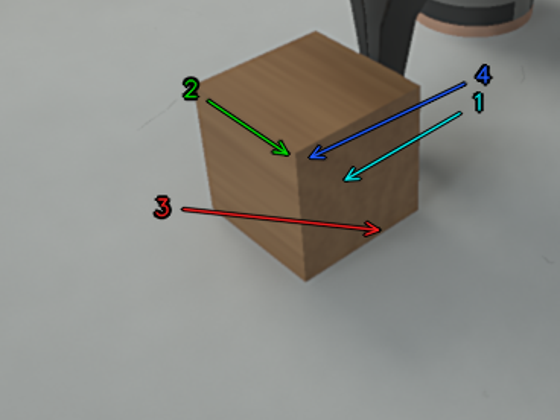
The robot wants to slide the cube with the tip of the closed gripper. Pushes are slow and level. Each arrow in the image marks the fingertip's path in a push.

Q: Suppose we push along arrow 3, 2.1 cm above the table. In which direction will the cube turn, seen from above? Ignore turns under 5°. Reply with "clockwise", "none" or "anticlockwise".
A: anticlockwise
